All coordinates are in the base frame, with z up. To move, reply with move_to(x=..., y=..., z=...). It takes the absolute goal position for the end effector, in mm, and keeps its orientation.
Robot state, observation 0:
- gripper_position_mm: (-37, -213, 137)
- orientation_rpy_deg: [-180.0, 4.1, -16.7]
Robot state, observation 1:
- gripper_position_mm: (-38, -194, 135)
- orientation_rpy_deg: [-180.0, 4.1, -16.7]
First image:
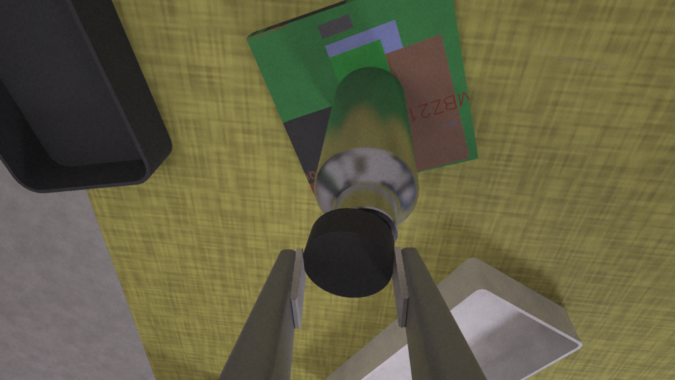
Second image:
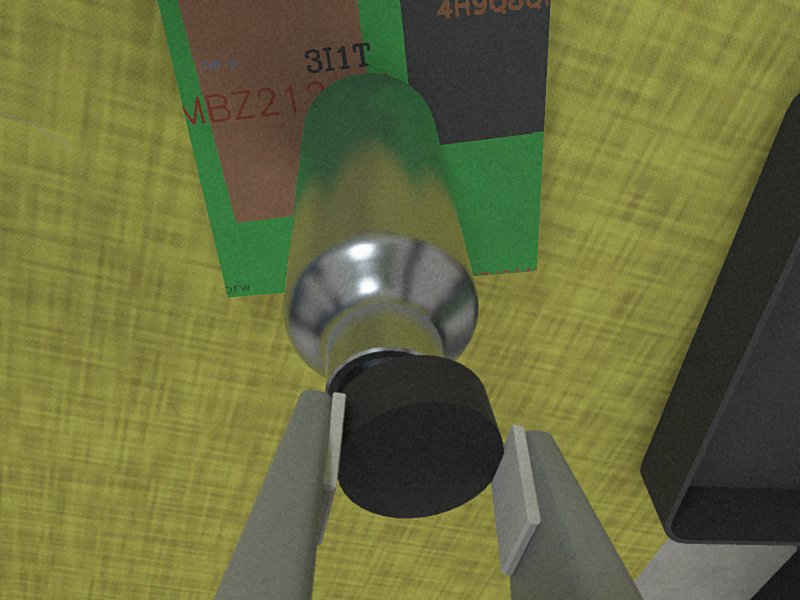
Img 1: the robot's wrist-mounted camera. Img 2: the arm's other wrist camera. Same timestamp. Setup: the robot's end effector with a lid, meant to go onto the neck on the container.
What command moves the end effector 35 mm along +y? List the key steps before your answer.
Now at (-38, -194, 135)
Move by (0, 35, 0)
x: -38 + 0 = -38
y: -194 + 35 = -159
z: 135 + 0 = 135
So: move_to(x=-38, y=-159, z=135)
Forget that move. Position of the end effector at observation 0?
(-37, -213, 137)
